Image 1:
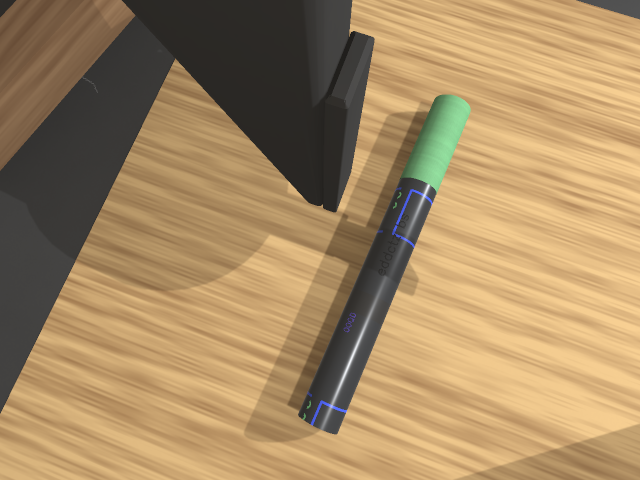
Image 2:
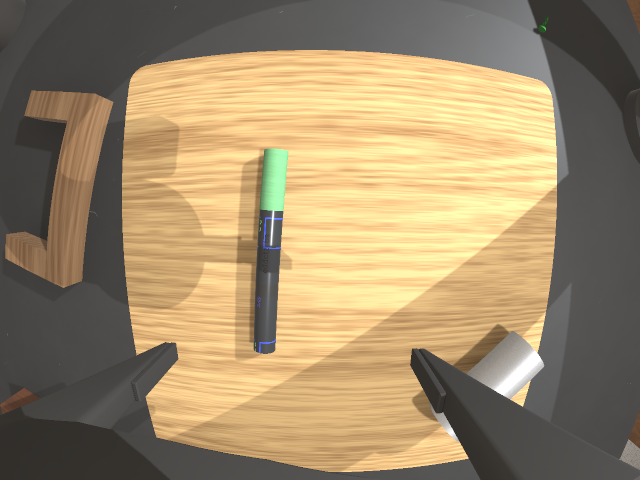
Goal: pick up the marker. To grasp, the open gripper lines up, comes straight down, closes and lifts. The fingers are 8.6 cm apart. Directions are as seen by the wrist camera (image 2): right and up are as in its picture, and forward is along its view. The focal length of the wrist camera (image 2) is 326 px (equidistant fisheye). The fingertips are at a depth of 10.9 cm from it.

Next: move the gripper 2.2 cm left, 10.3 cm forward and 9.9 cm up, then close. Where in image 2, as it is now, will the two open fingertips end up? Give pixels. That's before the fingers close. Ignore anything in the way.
(211, 157) and (335, 155)

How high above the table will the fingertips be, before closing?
0.6 cm

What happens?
It's held firmly, and lifts cleanly.

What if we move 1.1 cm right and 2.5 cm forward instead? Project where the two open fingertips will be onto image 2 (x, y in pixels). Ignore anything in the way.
(223, 334) and (420, 335)

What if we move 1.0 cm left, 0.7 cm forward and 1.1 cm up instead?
(160, 315) and (381, 323)

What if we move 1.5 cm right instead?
(214, 354) and (448, 353)

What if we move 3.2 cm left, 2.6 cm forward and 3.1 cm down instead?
(149, 384) and (321, 400)

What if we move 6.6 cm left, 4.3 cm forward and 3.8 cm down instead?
(116, 376) and (255, 396)

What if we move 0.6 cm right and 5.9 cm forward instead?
(232, 316) and (392, 318)

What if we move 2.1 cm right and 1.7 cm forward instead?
(239, 341) and (446, 339)

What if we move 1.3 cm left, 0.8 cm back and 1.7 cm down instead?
(143, 394) and (376, 410)
